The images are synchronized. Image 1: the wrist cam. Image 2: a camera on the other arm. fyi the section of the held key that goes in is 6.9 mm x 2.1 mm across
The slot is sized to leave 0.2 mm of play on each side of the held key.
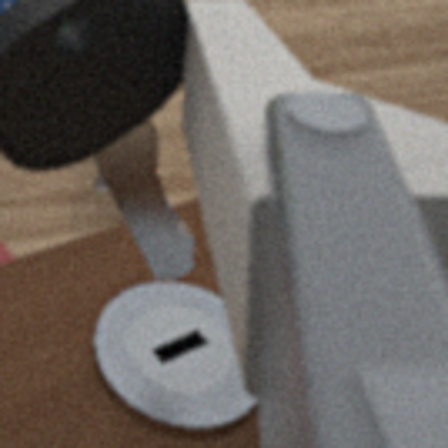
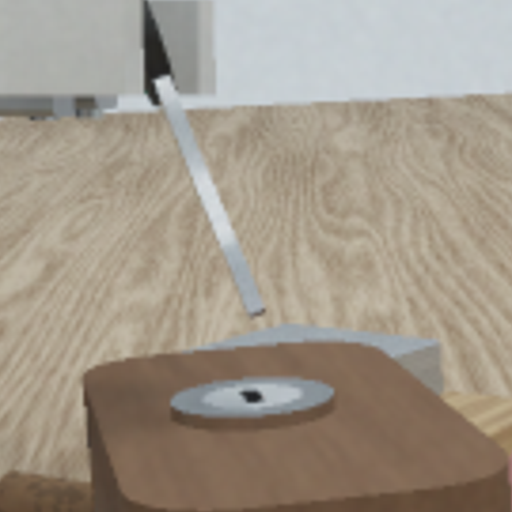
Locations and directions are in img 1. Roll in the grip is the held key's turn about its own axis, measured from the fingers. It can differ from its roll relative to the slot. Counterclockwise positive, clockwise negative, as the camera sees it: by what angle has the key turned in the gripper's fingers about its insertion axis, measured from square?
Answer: 27.8°
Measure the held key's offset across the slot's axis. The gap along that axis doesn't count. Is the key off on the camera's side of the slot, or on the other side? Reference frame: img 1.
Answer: the other side
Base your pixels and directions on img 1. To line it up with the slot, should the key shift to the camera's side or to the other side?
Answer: the camera's side
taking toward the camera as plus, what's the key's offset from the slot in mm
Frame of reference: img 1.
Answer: -0.9 mm
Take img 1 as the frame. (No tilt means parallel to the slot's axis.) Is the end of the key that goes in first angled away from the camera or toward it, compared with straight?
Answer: away
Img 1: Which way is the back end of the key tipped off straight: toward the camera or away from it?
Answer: The back end is tipped toward the camera.
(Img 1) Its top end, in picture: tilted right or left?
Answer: left
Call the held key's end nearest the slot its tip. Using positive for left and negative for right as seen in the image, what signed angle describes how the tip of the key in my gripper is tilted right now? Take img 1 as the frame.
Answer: -13.3°
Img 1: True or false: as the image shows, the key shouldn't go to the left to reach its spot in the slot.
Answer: True
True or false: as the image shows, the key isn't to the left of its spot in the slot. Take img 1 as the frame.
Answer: False
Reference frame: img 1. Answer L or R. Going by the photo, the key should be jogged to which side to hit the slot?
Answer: R
